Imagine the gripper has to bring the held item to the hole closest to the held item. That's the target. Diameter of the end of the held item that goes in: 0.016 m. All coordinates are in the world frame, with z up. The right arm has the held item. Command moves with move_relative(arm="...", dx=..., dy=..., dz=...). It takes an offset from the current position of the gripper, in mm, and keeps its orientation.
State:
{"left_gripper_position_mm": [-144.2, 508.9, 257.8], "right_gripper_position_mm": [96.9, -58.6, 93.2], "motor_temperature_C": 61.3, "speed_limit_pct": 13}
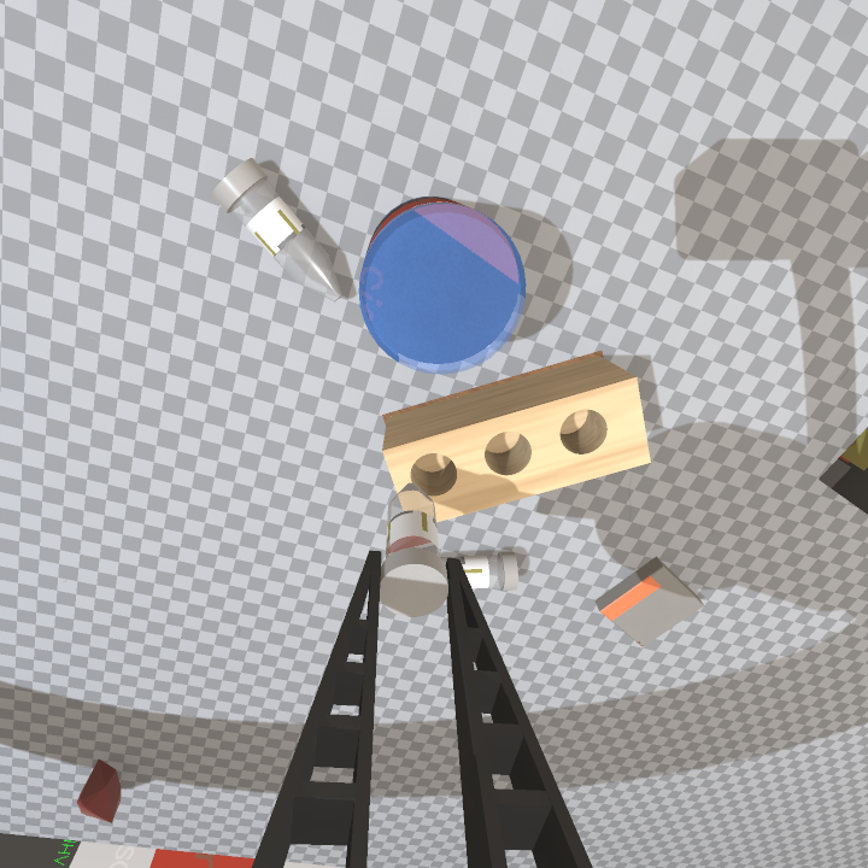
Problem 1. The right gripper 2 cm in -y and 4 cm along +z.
move_relative(arm="right", dx=0.0, dy=-20.0, dz=40.0)
